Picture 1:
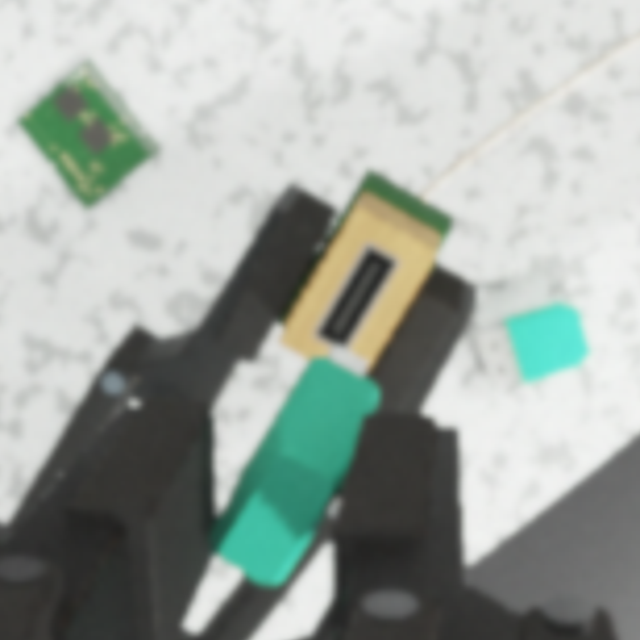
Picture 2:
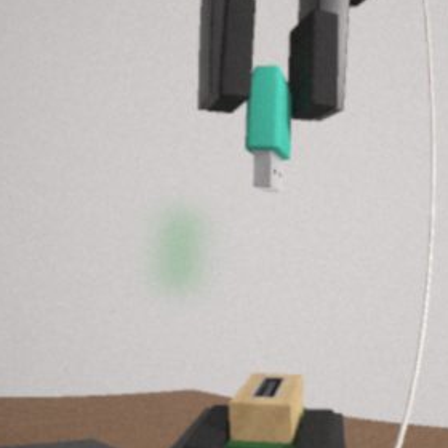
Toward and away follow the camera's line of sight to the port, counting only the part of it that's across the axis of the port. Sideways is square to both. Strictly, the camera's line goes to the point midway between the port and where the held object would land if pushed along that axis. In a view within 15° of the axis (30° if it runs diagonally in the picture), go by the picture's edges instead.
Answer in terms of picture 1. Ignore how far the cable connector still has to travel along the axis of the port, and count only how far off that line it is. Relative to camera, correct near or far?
Far
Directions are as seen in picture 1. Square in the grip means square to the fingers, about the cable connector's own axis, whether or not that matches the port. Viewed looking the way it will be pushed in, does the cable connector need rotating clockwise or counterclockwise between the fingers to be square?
counterclockwise
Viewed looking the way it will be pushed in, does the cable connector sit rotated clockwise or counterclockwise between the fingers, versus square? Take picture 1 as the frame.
clockwise
